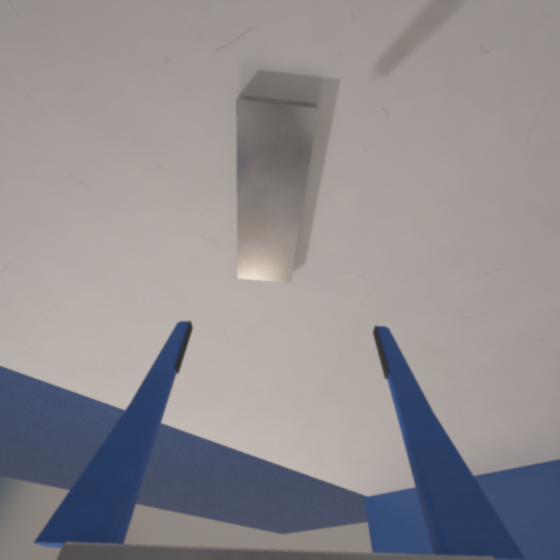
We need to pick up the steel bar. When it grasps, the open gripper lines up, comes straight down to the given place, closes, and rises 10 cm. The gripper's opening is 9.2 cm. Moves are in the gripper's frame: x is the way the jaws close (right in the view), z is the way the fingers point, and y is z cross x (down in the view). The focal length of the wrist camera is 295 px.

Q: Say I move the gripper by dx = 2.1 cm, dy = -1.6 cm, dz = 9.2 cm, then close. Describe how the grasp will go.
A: A finger hits the steel bar on the way in.

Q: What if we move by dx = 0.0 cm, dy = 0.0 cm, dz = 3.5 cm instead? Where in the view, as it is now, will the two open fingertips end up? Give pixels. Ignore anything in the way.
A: [206, 279] and [361, 282]

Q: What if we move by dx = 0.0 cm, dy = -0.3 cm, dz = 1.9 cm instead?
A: [199, 293] and [367, 297]

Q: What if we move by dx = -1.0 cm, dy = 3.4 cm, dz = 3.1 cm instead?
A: [199, 321] and [337, 324]

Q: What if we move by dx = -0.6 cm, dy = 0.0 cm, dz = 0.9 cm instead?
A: [185, 310] and [359, 314]
